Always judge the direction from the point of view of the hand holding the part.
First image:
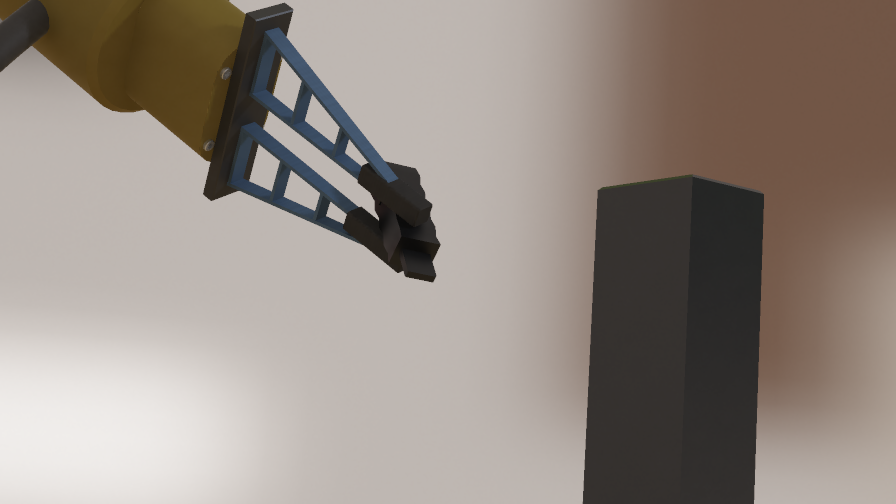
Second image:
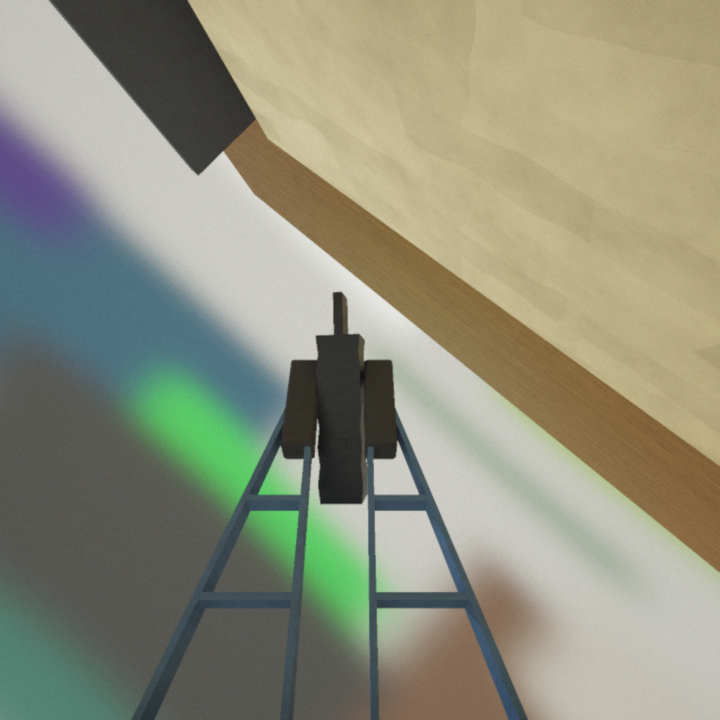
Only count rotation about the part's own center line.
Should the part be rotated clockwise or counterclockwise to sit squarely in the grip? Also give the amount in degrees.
clockwise, 7°
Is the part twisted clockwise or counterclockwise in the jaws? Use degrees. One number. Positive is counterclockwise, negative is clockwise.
+7
